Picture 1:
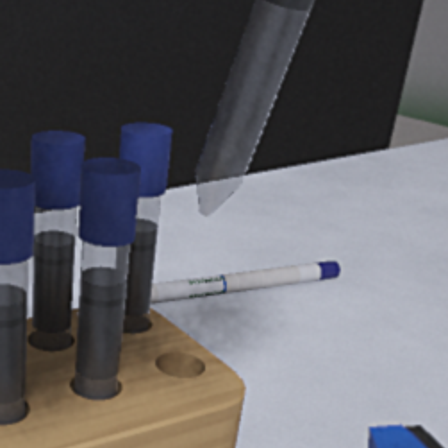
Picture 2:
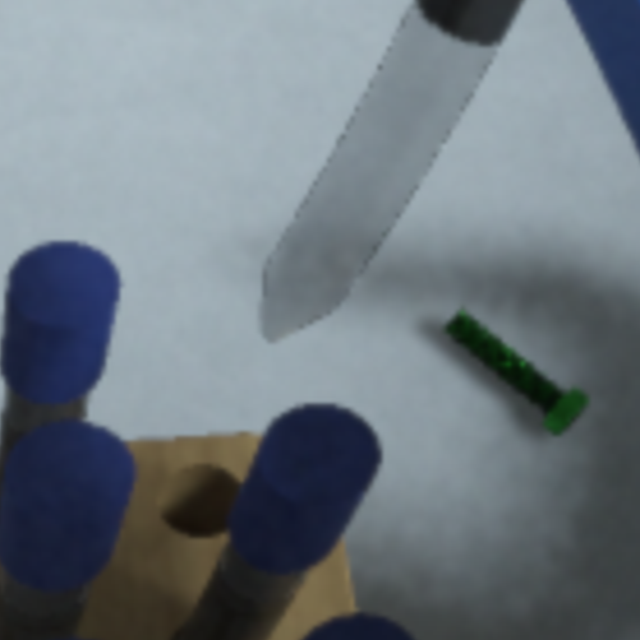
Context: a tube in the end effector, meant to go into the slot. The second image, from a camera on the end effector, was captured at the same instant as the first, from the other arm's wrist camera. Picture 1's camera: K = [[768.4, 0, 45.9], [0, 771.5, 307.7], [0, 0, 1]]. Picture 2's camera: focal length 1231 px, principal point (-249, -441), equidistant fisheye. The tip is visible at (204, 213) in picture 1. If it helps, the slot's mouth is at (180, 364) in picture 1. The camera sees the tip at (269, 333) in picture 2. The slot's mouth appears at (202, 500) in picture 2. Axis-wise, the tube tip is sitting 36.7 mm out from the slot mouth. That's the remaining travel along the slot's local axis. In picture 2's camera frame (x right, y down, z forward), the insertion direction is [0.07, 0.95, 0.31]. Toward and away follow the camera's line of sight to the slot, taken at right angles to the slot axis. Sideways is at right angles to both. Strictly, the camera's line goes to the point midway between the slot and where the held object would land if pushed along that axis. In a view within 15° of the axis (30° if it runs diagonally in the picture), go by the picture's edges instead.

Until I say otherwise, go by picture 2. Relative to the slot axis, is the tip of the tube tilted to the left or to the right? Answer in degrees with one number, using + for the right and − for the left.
-12
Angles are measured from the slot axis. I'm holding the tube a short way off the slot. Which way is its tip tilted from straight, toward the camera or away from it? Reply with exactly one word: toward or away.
toward
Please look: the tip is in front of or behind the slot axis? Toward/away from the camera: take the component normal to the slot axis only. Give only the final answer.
Behind
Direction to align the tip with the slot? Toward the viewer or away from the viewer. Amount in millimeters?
Toward, 1.0 mm
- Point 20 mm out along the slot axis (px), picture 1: (190, 285)
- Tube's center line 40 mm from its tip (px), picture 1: (277, 19)
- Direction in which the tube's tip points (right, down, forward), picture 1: [-0.19, 0.76, 0.62]
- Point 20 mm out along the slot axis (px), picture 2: (232, 421)
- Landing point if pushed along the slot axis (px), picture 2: (209, 495)
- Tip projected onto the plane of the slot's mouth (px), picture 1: (185, 366)
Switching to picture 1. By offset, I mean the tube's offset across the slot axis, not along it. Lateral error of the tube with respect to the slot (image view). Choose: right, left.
Right
